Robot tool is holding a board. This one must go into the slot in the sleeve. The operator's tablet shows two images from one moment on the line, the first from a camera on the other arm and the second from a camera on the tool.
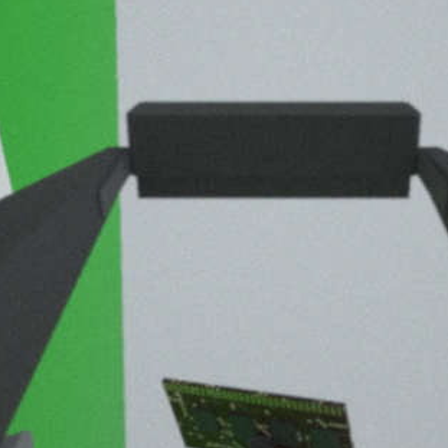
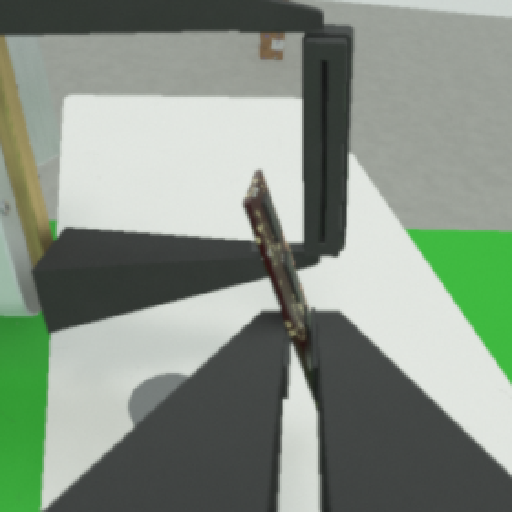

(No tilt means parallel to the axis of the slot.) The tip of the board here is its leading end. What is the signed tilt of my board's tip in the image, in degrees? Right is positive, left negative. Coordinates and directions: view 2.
-4°
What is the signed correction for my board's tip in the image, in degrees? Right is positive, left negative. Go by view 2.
4°
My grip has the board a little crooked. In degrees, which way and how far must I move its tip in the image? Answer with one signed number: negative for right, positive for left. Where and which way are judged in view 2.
-4°
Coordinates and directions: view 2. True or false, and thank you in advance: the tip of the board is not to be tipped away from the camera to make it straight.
True
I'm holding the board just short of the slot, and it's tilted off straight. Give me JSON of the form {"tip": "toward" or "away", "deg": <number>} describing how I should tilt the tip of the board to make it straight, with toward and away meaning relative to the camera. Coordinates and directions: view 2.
{"tip": "toward", "deg": 12}
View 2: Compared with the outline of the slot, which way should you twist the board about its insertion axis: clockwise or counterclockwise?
Twist it clockwise.
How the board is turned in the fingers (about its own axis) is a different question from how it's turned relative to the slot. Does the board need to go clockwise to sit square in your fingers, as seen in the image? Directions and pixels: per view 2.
Yes
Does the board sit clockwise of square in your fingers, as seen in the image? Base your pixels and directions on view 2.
No
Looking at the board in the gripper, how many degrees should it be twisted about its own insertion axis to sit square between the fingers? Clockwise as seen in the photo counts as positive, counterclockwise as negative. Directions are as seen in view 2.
18°
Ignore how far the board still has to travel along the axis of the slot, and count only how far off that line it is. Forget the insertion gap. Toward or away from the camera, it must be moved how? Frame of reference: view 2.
Toward the camera
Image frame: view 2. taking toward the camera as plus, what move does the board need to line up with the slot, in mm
+8.2 mm
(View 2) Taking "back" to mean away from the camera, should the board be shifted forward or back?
forward
